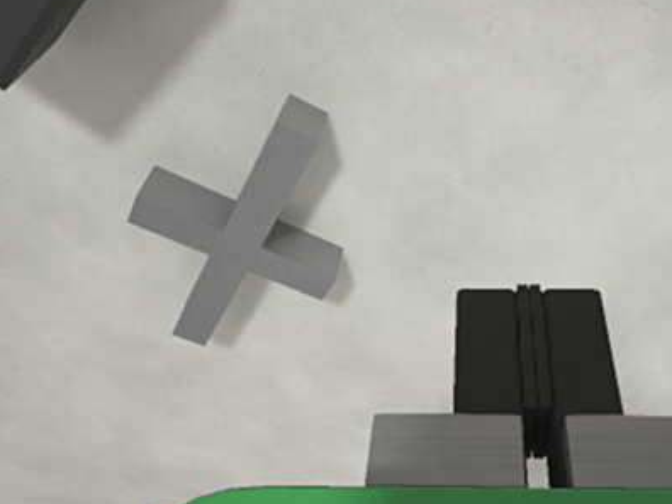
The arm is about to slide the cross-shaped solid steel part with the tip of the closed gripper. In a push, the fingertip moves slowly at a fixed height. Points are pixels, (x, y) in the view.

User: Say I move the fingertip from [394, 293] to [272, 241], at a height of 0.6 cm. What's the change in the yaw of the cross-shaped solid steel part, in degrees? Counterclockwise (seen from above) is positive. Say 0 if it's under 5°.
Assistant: 0
